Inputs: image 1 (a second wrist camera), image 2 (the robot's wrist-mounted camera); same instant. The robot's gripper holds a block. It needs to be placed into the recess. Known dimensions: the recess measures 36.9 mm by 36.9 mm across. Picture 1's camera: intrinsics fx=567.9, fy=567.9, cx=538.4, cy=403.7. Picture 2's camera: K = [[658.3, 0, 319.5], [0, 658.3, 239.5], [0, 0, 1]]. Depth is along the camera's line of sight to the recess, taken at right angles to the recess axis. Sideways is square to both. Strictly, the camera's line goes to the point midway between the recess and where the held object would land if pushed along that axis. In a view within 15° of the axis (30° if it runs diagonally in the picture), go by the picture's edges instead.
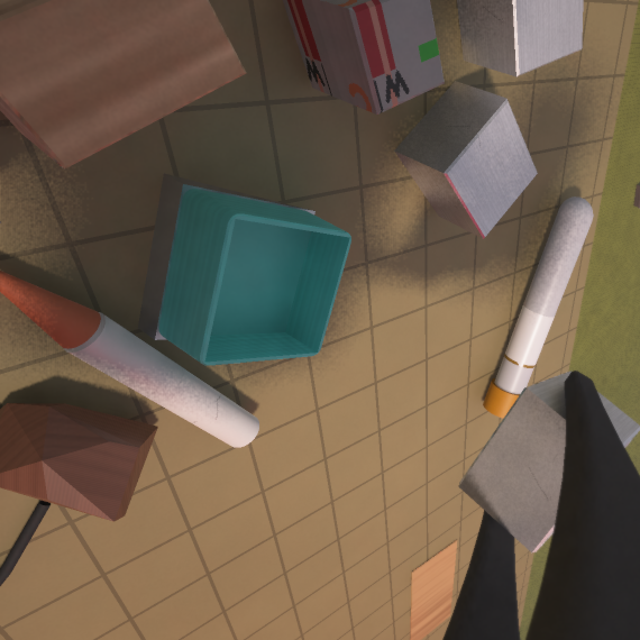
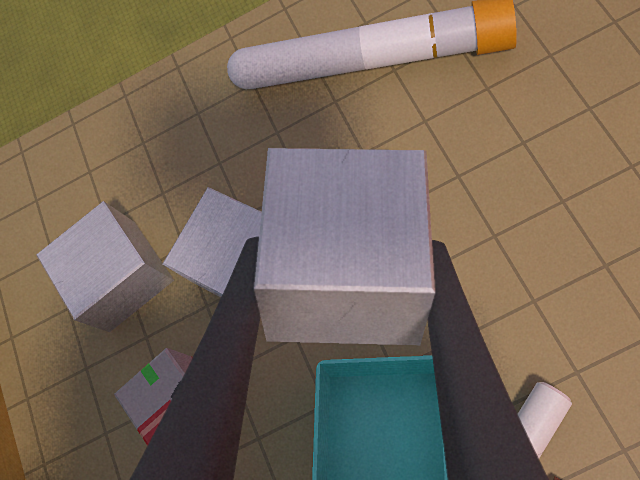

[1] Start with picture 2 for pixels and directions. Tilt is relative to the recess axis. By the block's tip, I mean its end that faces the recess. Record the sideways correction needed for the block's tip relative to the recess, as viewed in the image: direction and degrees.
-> Right, 12°

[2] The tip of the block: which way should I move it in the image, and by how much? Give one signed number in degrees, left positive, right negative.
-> -12°

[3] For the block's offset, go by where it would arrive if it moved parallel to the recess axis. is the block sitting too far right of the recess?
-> yes

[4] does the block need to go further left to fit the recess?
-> yes

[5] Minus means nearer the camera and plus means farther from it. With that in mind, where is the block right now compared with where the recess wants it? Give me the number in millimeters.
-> +11.2 mm

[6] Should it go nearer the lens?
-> Yes

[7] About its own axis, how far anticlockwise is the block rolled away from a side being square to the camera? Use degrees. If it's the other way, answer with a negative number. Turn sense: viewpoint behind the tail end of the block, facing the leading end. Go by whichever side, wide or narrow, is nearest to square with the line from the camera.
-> 0
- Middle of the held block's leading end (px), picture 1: (516, 423)
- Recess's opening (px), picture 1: (282, 295)
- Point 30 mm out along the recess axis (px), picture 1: (364, 344)
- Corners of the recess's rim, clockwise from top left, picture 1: (235, 218), (350, 237), (317, 352), (204, 362)
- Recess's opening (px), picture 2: (378, 421)
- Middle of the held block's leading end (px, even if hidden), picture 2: (344, 276)
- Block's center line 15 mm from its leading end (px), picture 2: (345, 240)
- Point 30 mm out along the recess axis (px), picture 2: (361, 394)
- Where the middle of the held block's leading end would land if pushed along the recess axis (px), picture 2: (389, 374)
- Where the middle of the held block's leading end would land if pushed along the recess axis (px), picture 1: (319, 307)

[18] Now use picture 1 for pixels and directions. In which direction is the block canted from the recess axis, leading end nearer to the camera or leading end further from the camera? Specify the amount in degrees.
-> 7 degrees nearer
